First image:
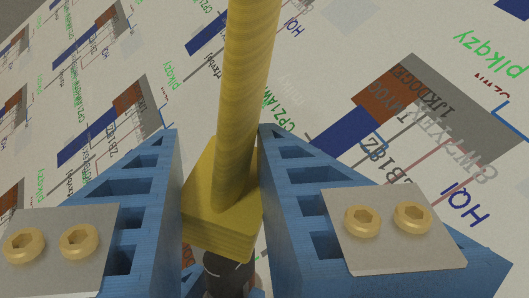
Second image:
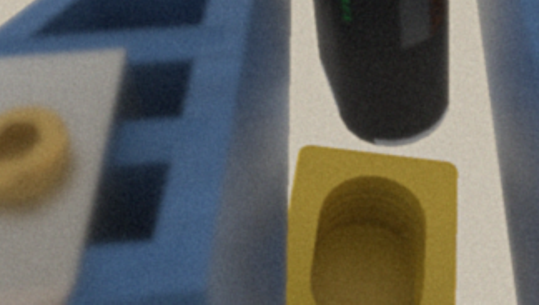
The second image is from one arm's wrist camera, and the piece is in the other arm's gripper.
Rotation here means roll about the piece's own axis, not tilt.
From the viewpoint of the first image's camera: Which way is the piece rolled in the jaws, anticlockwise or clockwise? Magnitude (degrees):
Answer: 22.5° clockwise
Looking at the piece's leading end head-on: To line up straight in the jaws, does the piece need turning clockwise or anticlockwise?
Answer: Clockwise
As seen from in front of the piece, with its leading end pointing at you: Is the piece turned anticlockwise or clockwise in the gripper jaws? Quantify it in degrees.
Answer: 22.5° anticlockwise
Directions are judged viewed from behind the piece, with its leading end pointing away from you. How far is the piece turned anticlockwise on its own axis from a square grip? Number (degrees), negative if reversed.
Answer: -22.5
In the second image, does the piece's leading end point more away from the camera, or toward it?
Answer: Toward
